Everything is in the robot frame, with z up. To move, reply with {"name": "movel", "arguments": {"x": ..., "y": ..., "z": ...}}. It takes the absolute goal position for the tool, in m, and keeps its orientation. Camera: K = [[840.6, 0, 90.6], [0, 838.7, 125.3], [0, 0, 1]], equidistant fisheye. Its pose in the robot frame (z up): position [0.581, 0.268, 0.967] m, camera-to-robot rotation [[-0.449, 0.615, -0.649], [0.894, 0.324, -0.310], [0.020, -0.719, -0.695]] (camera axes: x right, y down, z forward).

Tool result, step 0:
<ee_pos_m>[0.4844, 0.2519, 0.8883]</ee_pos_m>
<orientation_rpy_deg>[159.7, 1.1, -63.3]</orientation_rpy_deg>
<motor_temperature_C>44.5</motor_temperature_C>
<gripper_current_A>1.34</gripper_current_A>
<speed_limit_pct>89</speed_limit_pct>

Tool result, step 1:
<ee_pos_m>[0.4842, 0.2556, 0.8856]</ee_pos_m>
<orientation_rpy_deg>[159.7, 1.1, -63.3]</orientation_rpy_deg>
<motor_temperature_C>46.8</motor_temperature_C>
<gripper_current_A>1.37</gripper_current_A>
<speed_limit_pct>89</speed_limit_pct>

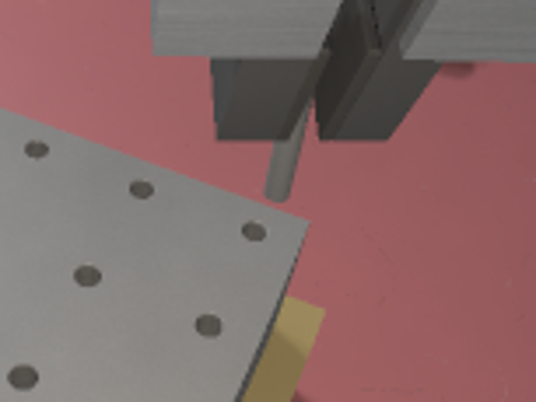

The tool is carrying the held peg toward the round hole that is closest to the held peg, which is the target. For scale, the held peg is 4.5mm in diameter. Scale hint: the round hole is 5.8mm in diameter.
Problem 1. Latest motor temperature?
46.8 C

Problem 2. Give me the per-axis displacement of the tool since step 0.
[-0.0002, 0.0037, -0.0027]

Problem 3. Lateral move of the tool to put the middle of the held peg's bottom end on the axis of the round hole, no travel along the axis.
{"name": "movel", "arguments": {"x": 0.4844, "y": 0.2497, "z": 0.8856}}
